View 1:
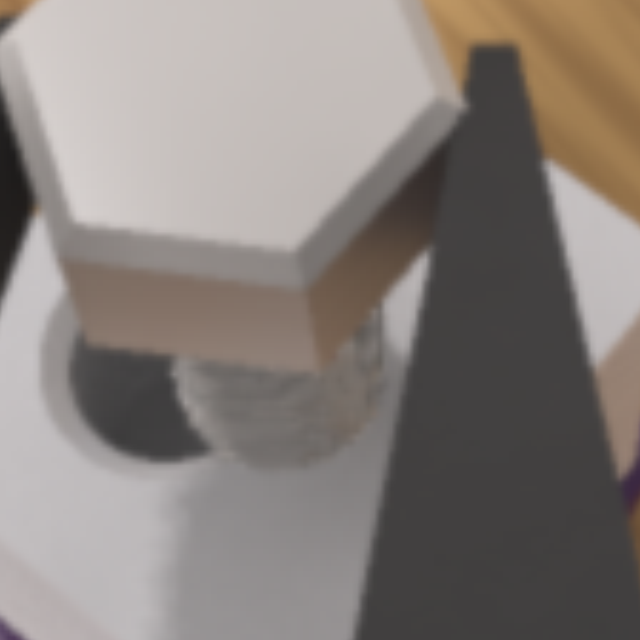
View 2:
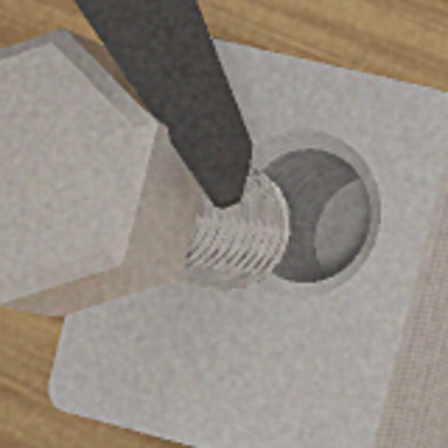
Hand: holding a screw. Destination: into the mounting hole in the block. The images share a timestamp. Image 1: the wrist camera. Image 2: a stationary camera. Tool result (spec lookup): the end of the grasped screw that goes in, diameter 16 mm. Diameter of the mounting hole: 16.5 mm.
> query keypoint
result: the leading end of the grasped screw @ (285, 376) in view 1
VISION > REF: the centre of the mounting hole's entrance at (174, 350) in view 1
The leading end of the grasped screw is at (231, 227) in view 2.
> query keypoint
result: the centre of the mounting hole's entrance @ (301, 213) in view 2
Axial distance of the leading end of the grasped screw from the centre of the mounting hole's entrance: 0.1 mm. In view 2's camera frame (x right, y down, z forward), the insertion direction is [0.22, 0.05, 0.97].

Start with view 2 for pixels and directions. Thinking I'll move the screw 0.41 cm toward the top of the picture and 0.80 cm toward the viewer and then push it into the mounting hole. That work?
Yes. It's already straight, so go ahead.
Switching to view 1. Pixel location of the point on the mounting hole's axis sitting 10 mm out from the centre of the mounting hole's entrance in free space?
(160, 303)
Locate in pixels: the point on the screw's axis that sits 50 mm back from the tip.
(232, 94)
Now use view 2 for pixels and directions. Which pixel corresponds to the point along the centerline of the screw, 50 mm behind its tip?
(38, 169)
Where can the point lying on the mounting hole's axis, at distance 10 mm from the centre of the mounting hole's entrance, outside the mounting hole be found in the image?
(270, 203)
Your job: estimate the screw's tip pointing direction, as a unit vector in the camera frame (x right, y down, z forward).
[0.22, 0.05, 0.97]
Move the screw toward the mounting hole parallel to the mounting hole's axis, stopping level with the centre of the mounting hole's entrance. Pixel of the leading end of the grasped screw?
(232, 227)
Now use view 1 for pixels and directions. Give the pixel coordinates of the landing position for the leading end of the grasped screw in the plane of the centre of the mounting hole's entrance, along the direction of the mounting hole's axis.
(285, 376)
